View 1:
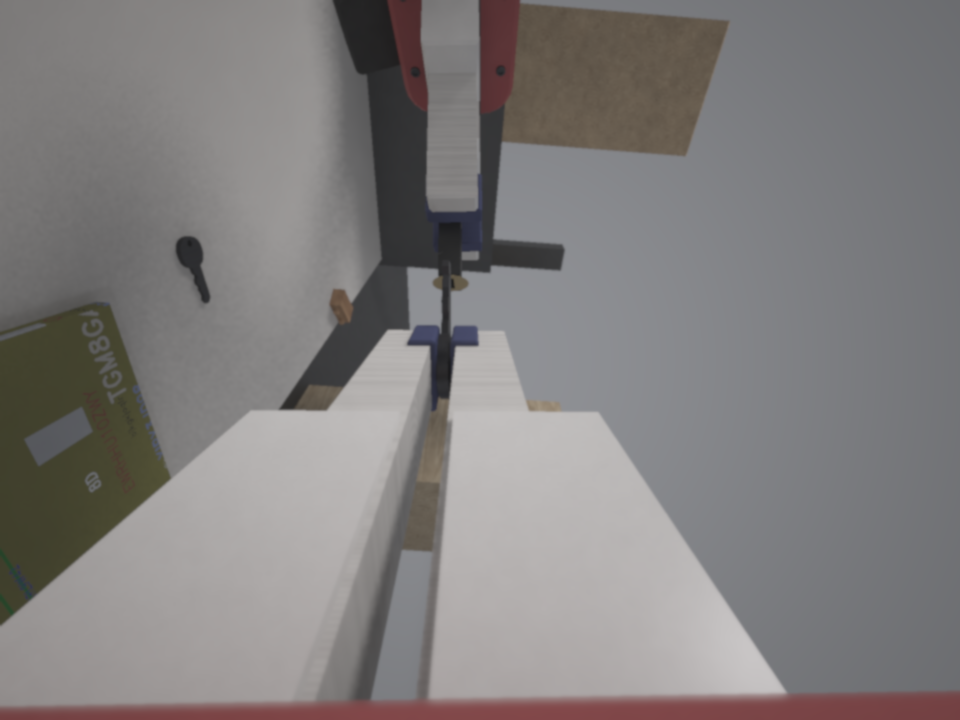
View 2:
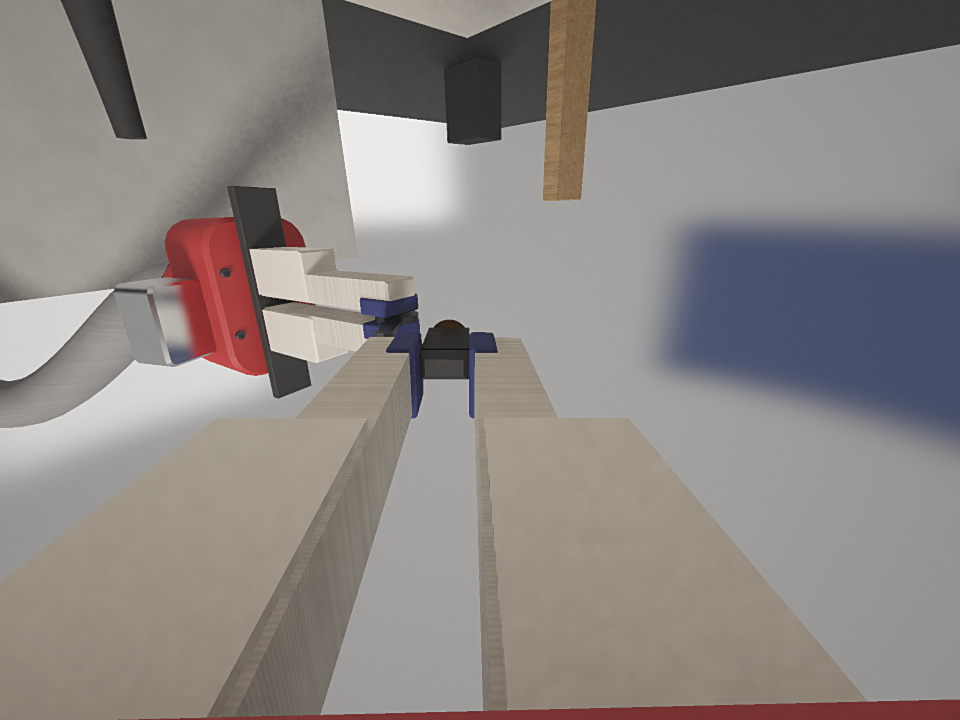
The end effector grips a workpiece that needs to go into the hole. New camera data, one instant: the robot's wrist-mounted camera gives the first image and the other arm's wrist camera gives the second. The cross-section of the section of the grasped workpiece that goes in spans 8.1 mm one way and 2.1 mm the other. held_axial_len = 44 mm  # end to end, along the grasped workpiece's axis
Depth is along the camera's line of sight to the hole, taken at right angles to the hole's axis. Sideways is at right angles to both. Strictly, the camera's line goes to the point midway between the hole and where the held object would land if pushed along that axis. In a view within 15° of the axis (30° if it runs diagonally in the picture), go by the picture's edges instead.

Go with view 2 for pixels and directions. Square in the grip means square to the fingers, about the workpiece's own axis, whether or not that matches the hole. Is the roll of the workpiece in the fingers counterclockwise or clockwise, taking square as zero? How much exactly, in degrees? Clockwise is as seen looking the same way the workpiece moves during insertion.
Counterclockwise, 3°
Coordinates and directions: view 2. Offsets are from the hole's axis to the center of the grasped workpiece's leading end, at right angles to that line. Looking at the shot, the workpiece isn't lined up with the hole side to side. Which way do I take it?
Right
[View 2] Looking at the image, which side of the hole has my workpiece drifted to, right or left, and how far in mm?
Left, 22.5 mm
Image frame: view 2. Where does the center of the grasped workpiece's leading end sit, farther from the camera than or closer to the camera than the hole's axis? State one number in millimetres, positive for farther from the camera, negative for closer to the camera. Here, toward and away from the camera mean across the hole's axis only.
12.6
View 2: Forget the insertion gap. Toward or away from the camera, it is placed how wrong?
Too far away from the camera
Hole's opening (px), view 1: (450,283)
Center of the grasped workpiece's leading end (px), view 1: (446,262)
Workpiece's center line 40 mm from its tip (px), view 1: (445,386)
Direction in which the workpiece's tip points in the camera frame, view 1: [-0.02, -0.97, 0.25]
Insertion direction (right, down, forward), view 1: [-0.02, -0.97, 0.25]
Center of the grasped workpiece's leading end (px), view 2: (380,336)
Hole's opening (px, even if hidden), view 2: (449,338)
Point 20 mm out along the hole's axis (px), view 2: (451,325)
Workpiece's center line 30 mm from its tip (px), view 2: (395,318)
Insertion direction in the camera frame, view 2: [0.03, 0.32, -0.95]
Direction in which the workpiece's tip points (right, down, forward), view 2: [0.02, 0.32, -0.95]
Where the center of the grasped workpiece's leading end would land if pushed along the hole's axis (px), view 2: (377,340)
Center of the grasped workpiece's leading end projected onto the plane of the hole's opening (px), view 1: (446,247)
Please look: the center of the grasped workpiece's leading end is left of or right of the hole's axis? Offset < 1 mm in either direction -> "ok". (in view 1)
Left
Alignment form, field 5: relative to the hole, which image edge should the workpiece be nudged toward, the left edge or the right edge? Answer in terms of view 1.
Right edge
